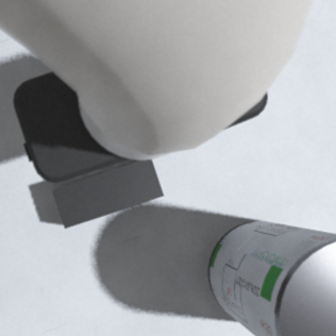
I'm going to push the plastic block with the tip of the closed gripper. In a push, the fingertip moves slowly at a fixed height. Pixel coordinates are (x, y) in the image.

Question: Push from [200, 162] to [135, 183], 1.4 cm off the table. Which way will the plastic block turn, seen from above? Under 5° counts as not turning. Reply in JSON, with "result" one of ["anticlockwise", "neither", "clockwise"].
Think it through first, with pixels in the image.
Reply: In the image, it goes mostly left.
The center of mass is at [106, 192].
The push's line passes through the center of mass.
Pushing left, through the center of mass, slides it with almost no turn.
Answer: {"result": "neither"}
